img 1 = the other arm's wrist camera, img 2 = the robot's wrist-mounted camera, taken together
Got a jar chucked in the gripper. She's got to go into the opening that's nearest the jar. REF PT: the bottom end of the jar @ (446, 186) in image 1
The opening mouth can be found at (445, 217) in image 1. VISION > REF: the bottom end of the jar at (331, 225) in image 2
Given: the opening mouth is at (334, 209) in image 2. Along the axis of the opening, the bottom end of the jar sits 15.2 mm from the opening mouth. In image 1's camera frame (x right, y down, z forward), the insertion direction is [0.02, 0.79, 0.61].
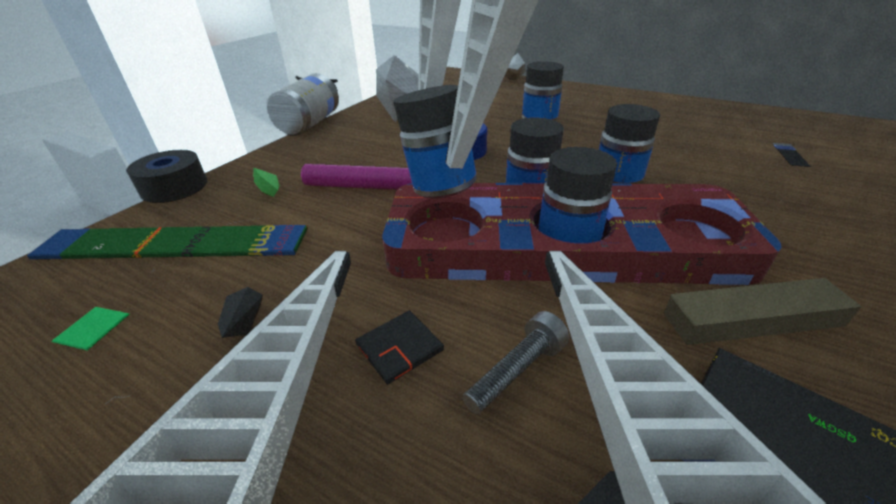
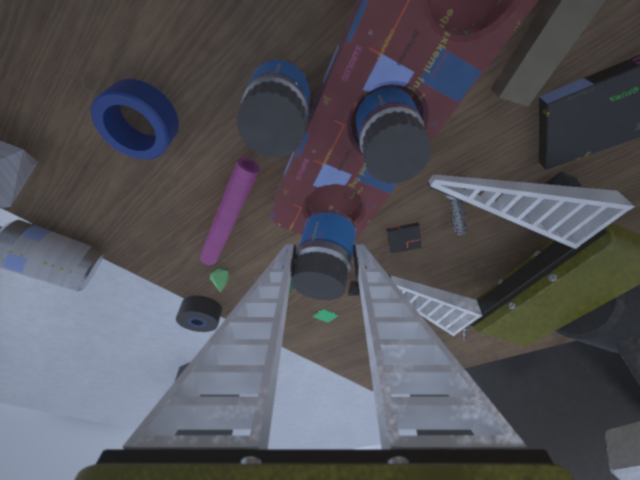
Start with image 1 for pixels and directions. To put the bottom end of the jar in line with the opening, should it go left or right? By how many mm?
0 mm
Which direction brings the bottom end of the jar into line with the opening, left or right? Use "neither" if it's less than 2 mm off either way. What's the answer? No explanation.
neither
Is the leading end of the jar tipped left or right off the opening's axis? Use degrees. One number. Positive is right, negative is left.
10
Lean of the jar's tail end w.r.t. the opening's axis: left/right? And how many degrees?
left, 10 deg
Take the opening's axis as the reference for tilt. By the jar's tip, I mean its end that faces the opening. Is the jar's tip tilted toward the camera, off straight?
Yes.
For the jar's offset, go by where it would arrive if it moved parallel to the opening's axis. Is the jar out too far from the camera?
Yes
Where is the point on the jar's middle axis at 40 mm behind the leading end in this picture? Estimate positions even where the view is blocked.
(426, 97)
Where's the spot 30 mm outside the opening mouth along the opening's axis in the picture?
(444, 159)
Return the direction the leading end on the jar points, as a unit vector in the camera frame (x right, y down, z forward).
[0.20, 0.85, 0.49]
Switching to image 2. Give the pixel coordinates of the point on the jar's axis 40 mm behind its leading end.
(318, 284)
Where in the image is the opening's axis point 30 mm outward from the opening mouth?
(335, 244)
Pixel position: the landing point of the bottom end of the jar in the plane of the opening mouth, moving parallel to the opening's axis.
(331, 208)
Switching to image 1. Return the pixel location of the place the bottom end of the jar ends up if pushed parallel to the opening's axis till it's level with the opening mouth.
(446, 215)
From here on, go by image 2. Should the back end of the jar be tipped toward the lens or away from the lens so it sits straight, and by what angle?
Toward the lens, 6°
